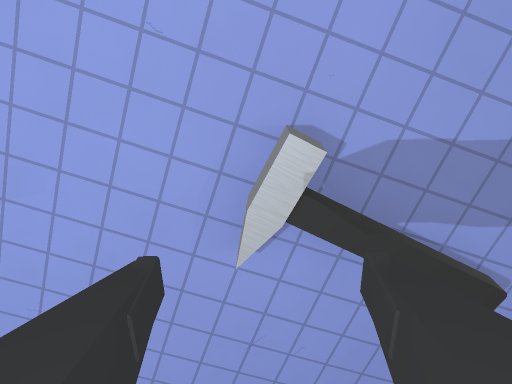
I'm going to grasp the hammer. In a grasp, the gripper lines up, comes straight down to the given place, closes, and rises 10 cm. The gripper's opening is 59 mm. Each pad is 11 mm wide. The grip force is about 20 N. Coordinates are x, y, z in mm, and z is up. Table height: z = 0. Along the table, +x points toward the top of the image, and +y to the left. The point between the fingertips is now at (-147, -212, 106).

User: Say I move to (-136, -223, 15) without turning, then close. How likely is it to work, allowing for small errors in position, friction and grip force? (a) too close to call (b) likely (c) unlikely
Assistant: b

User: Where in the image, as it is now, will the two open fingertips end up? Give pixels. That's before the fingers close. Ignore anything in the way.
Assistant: (224, 156) and (335, 154)

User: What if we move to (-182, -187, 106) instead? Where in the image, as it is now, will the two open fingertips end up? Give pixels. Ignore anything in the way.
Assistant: (98, 362) and (273, 359)

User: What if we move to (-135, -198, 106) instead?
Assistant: (108, 239) and (316, 235)

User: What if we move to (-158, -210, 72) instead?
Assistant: (181, 248) and (329, 246)

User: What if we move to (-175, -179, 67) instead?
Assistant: (116, 275) and (252, 273)

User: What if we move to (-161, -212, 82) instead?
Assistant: (180, 269) and (337, 267)

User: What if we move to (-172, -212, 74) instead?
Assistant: (188, 279) and (332, 277)
